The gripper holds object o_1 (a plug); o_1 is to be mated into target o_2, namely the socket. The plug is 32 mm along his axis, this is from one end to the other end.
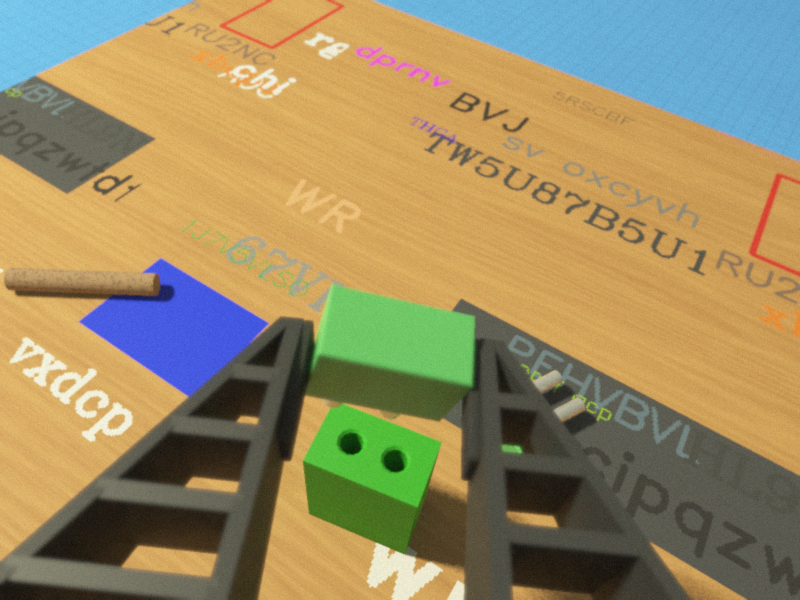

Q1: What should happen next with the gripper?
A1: Tilt the plug's top 11° left and 8° away from the camera, pivoting on its tip. Twist it 16° clockwise, as seen from its top. Move the plug 3.4 mm right and 4.7 mm away from the camera. Then slide it straight in.
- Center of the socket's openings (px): [373, 451]
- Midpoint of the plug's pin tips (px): [362, 402]
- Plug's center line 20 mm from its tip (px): [384, 363]
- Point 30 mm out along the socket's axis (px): [379, 389]
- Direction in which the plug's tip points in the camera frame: [-0.25, 0.49, 0.83]
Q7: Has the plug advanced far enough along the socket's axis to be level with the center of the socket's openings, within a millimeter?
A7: No
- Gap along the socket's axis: 32.3 mm
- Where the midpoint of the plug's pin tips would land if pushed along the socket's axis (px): [358, 467]
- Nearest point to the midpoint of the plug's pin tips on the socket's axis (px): [380, 384]
